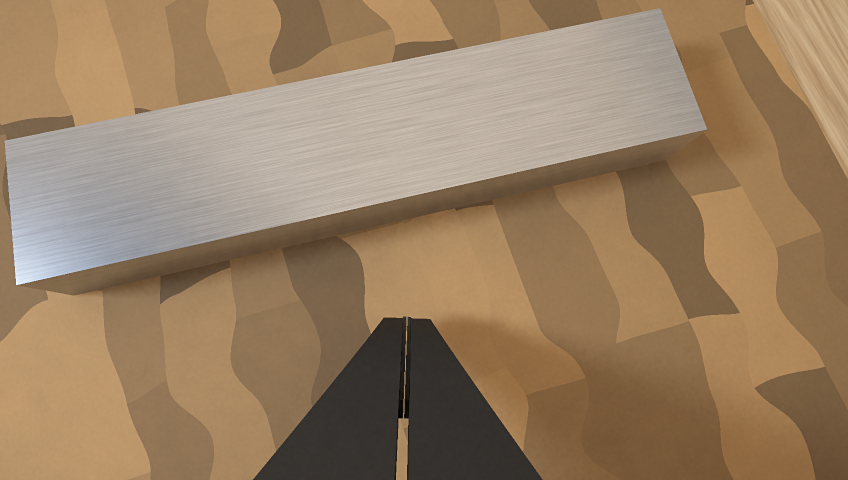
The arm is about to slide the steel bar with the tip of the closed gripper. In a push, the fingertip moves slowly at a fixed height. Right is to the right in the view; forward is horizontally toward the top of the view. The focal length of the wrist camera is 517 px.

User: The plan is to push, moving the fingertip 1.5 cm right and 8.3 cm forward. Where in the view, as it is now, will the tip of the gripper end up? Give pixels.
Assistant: (464, 22)

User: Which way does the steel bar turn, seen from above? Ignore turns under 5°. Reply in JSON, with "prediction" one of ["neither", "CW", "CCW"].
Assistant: {"prediction": "CCW"}

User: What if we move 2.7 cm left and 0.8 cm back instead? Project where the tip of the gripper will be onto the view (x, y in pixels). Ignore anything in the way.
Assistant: (291, 359)

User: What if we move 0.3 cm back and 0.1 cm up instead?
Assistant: (406, 335)

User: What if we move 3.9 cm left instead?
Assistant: (240, 324)
